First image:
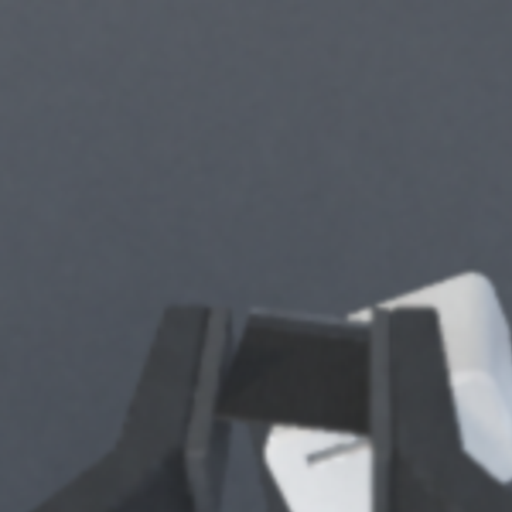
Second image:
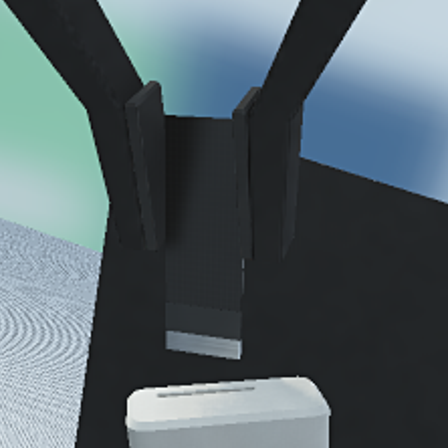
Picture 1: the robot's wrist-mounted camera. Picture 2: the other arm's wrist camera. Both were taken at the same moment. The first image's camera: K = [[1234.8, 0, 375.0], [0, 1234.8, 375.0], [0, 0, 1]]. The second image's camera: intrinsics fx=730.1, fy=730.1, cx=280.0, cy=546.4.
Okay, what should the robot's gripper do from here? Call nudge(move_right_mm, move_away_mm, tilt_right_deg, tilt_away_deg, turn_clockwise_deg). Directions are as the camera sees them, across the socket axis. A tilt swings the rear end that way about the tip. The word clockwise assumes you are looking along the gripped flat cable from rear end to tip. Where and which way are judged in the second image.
nudge(0.1, -22.1, -5, -4, -30)
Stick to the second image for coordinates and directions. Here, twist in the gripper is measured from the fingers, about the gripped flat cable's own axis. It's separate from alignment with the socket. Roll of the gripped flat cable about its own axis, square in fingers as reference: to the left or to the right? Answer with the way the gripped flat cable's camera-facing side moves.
left
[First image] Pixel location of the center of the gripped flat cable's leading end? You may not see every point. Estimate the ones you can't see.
(312, 316)
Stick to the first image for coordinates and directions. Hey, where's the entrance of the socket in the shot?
(363, 443)
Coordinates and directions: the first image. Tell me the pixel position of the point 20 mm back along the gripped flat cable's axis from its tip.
(304, 358)
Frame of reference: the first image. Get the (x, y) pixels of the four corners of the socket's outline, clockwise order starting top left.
(304, 457), (417, 419), (422, 430), (309, 468)
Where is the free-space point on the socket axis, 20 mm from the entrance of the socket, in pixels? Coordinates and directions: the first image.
(351, 510)
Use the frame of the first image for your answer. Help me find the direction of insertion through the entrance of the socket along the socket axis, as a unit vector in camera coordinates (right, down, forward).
[0.07, -0.41, 0.91]
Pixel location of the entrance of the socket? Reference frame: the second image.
(206, 391)
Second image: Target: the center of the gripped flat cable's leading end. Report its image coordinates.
(202, 353)
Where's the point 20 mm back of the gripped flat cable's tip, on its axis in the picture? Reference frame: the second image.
(204, 256)
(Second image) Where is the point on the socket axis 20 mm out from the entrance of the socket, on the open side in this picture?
(197, 285)
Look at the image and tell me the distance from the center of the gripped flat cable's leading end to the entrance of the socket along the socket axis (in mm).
1
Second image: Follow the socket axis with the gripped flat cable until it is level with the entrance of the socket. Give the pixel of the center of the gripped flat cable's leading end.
(203, 356)
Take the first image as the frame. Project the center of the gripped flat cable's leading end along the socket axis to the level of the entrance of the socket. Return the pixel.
(312, 315)
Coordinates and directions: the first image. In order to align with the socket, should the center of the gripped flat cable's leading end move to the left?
no
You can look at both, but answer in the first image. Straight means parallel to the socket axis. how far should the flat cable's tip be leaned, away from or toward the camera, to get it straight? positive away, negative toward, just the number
-6°
